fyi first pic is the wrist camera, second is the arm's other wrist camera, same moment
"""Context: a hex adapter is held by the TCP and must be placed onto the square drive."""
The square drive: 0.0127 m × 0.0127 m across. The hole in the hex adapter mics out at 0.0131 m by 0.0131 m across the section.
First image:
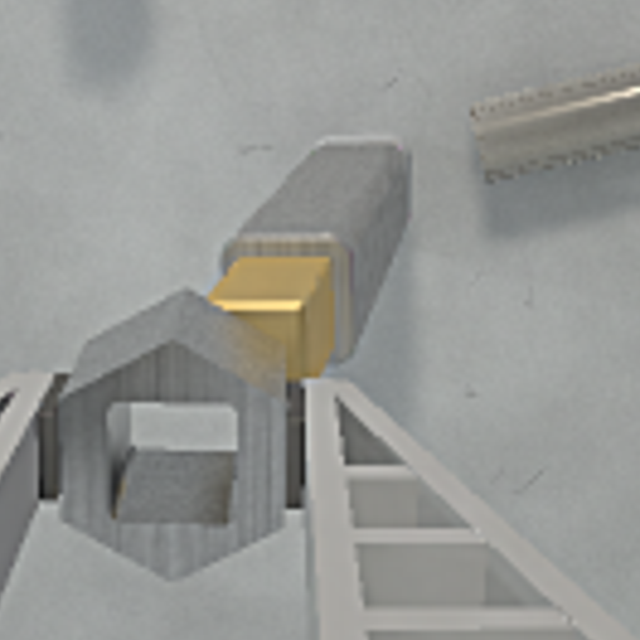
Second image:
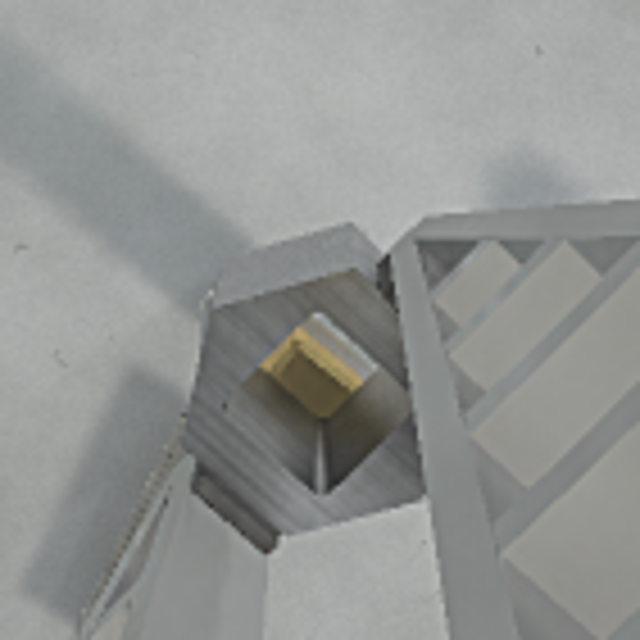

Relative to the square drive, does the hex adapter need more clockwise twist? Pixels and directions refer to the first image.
No.
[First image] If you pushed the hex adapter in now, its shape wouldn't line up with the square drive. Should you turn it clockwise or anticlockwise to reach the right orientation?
Turn it anticlockwise.
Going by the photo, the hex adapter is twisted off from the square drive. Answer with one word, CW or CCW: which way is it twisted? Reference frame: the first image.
CW
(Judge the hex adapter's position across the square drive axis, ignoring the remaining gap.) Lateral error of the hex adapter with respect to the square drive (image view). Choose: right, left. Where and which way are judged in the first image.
Left
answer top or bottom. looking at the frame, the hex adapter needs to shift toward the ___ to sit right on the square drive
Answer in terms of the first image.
top
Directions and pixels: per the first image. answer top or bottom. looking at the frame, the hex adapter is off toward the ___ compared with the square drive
bottom
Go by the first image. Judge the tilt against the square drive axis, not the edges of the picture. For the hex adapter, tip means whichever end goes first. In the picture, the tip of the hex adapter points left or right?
left
